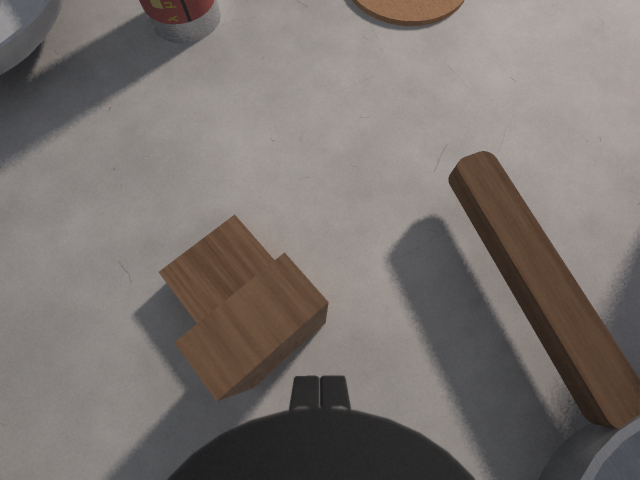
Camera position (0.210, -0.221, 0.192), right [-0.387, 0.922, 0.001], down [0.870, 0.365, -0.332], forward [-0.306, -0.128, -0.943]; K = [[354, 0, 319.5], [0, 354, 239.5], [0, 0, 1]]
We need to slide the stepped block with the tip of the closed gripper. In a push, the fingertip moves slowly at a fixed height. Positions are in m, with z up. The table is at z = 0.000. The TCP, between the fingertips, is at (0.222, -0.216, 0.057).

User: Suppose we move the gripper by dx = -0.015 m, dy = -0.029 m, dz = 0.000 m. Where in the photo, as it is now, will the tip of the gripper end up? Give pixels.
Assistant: (263, 330)

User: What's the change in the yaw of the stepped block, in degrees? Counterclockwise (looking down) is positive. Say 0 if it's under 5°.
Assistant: 0

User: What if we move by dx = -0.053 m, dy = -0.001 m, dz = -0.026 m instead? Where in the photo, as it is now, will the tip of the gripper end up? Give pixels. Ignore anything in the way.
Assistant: (363, 279)

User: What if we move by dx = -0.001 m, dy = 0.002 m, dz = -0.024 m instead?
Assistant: (324, 396)

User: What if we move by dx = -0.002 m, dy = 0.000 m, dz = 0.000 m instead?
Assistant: (321, 397)

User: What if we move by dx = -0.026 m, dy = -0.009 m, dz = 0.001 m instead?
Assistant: (323, 321)
